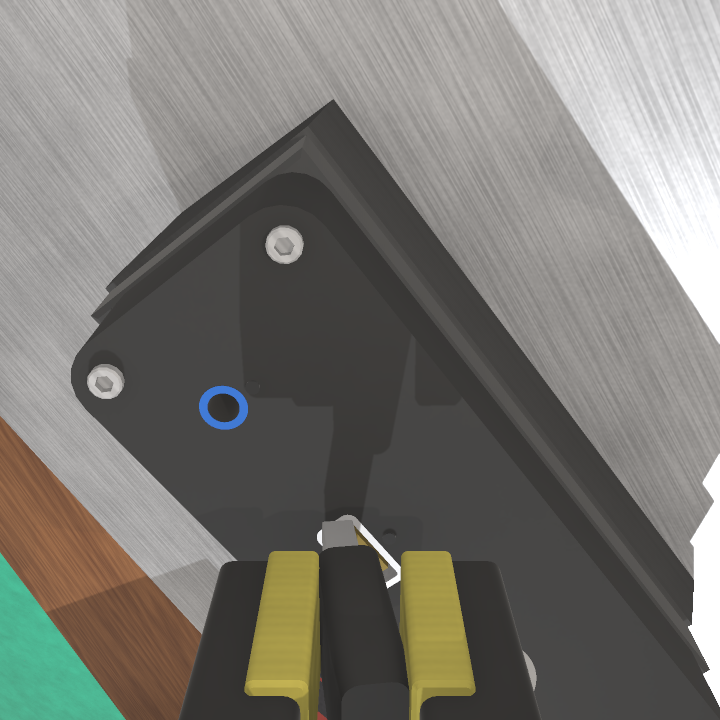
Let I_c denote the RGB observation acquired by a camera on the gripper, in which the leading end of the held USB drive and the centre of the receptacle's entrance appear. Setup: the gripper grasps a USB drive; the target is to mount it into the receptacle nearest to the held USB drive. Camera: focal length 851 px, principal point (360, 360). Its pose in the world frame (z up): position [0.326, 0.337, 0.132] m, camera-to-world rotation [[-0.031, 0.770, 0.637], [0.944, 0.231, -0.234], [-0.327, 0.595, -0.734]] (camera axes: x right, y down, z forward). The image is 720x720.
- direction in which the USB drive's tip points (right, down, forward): [-0.13, -0.33, 0.93]
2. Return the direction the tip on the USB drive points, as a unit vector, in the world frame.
[0.34, -0.42, -0.84]
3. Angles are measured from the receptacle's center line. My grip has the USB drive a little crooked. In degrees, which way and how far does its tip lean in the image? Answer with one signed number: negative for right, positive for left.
7.5°
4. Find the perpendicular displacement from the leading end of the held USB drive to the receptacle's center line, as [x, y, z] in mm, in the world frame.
[1.6, 3.4, -0.7]
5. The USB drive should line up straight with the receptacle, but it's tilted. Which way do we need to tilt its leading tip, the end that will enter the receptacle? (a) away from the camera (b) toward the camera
b
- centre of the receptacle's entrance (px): (360, 555)
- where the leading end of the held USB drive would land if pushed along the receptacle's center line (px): (338, 545)
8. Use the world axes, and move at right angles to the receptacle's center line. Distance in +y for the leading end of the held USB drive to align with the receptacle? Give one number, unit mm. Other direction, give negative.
3.4
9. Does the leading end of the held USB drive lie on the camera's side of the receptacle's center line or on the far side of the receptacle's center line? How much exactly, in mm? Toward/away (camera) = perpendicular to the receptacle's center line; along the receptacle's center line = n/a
1.7 mm to the camera's side
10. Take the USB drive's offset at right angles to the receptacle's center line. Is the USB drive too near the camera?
Yes
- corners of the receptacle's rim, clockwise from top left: (322, 536), (348, 519), (399, 574), (372, 590)
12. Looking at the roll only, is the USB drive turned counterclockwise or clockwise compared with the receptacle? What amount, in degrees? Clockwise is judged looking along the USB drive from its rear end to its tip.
37.5° clockwise
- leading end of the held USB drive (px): (337, 555)
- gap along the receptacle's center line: 2.4 mm
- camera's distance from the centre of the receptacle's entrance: 13.1 cm
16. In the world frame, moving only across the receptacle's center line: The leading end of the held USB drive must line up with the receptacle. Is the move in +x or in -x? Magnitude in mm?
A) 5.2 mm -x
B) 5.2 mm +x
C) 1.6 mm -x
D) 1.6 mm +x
D
